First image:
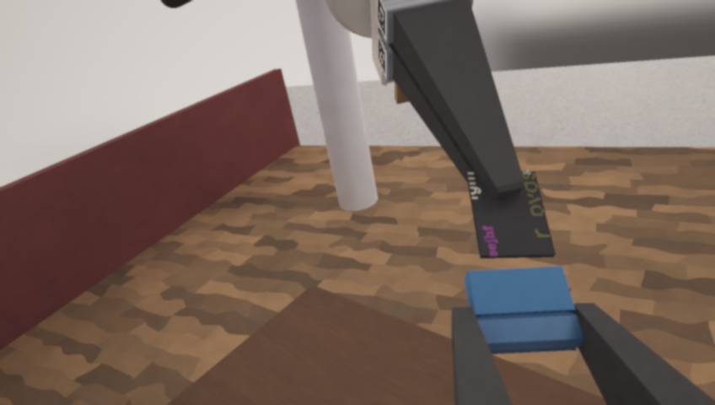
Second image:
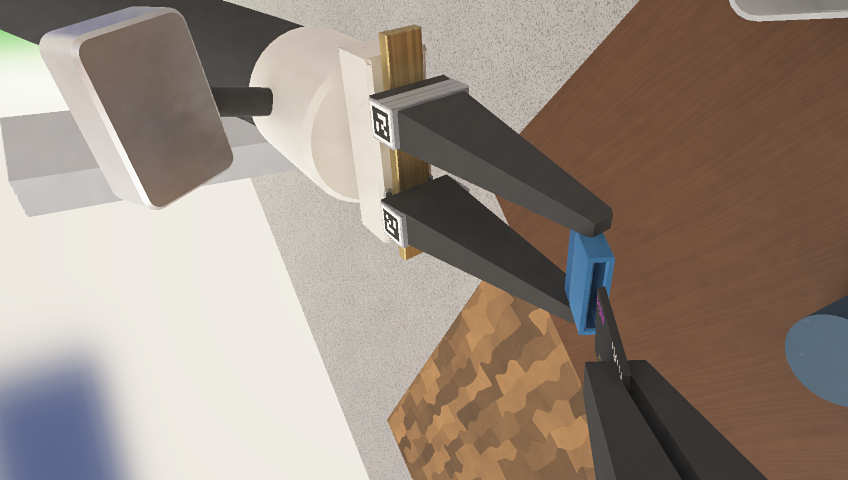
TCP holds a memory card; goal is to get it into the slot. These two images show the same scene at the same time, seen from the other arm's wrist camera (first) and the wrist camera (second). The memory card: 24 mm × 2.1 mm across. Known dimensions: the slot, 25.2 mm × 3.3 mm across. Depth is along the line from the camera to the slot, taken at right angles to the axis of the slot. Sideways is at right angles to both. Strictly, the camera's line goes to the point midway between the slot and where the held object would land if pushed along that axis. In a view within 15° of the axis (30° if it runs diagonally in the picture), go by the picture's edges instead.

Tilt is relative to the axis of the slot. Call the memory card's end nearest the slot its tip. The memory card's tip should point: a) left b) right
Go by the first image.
b
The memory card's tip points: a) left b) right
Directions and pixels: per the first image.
a
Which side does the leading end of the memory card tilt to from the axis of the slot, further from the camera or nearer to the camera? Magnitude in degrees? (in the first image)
3° further
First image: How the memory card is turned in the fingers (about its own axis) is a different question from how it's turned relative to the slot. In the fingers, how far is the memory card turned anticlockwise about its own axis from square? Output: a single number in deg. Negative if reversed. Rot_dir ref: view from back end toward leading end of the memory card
4
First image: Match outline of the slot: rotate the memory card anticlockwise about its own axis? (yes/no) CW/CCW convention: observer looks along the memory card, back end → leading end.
no
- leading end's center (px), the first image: [517, 257]
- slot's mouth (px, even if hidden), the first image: [512, 273]
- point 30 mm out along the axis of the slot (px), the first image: [493, 194]
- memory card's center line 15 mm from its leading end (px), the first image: [509, 215]
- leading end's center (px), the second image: [599, 318]
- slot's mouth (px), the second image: [596, 298]
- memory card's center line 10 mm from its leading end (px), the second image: [606, 343]
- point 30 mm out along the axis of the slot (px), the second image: [625, 376]
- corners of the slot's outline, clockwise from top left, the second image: [594, 263], [606, 263], [597, 329], [586, 329]
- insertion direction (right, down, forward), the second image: [0.02, -0.56, 0.83]
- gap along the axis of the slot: 5.5 mm
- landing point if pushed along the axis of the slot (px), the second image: [594, 305]
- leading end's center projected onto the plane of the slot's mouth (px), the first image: [521, 272]
